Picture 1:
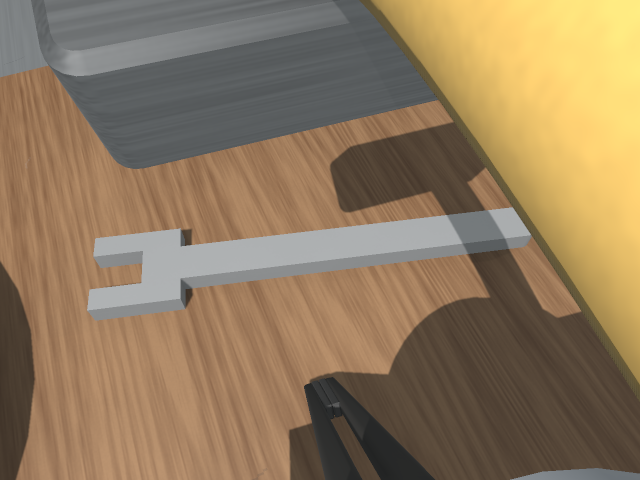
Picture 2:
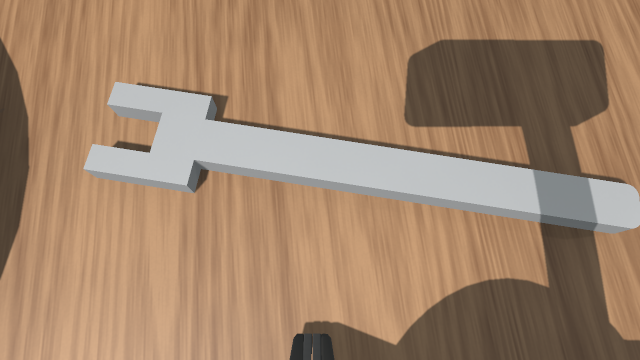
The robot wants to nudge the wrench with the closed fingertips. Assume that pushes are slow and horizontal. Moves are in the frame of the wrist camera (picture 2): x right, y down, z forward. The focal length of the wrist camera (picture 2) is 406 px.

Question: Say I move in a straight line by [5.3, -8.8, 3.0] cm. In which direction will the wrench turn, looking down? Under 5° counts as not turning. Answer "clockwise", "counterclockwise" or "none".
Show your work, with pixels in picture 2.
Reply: The push goes from [312, 338] to [463, 60].
In picture 2, it goes mostly up.
The center of mass is at [338, 165].
The push's line passes right of the center of mass.
Pushing up, right of the center of mass, turns it counterclockwise.
Answer: counterclockwise
